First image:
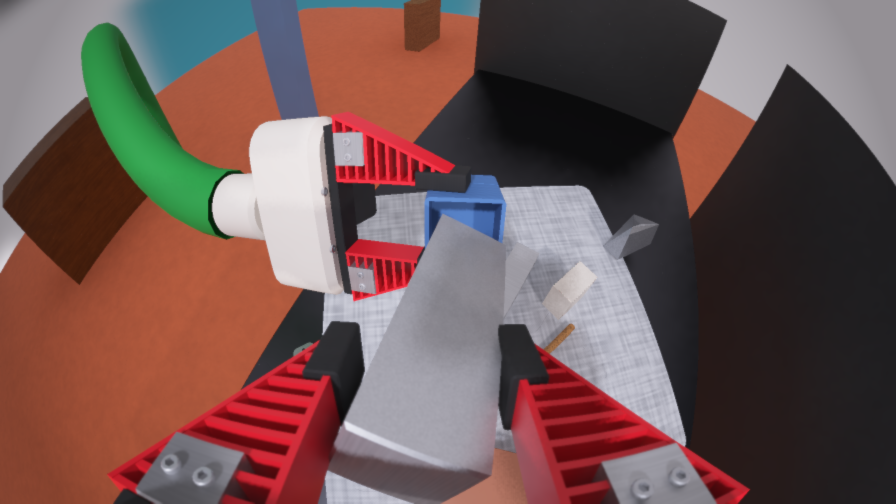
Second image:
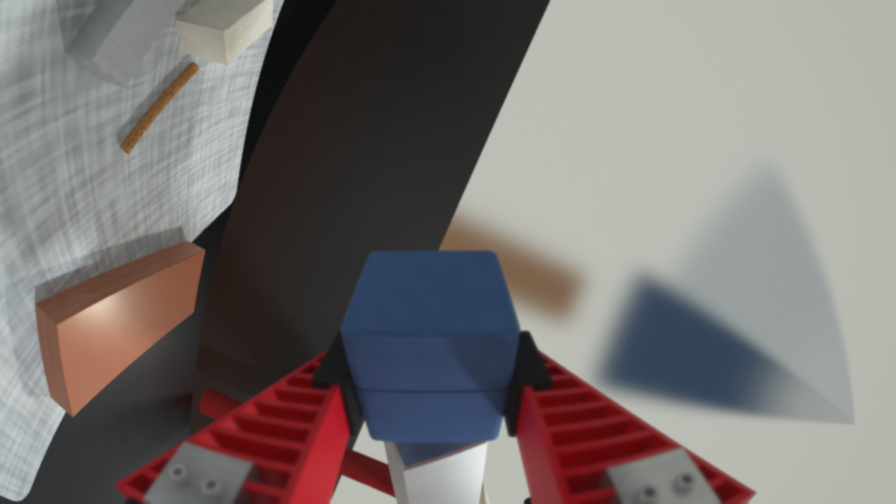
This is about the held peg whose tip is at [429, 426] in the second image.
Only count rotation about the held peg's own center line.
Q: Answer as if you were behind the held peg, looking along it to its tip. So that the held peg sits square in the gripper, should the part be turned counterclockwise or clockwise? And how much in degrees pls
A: Counterclockwise, 23 degrees

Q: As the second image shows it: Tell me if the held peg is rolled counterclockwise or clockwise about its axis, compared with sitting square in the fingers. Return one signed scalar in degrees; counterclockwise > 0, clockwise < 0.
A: 23

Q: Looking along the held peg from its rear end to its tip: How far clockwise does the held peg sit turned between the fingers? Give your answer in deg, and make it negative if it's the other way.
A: 23
